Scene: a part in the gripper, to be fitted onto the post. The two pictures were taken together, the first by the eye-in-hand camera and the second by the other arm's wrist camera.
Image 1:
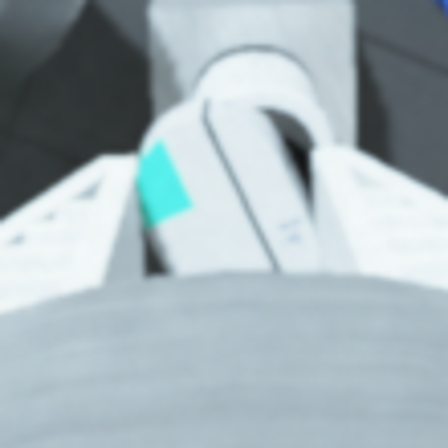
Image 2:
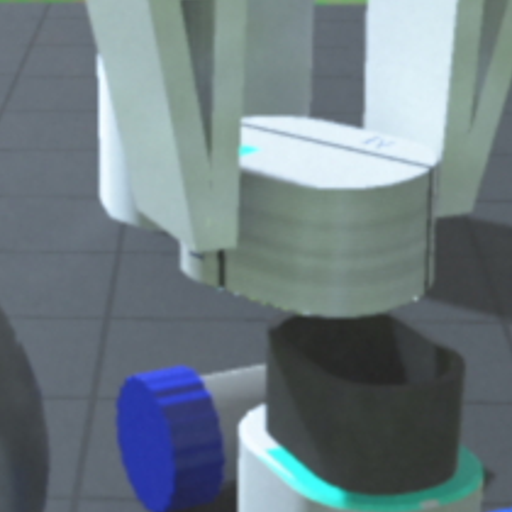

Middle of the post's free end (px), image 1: (267, 211)
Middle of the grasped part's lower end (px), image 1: (229, 197)
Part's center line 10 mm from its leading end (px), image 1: (228, 216)
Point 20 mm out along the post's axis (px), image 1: (273, 251)
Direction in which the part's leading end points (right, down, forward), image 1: [-0.05, -0.18, 0.98]
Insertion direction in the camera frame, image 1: [-0.08, -0.18, 0.98]
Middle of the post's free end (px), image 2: (363, 344)
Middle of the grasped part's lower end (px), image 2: (304, 273)
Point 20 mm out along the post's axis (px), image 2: (372, 175)
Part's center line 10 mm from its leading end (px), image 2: (304, 189)
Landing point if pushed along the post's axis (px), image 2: (301, 338)
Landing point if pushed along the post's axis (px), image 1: (228, 183)

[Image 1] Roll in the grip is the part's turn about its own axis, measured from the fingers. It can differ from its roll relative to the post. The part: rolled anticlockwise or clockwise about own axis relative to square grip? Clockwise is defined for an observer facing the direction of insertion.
Anticlockwise

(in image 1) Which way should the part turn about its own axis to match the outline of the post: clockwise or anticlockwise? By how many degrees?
Clockwise, 23°

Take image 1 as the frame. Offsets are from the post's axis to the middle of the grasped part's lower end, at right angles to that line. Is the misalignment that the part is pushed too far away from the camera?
No

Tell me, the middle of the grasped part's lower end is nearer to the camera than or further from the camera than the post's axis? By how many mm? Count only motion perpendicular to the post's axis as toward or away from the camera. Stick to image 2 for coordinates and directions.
Further, 1.2 mm

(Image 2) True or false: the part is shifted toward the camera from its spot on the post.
False

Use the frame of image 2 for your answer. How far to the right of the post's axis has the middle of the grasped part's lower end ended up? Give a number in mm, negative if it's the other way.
-7.1
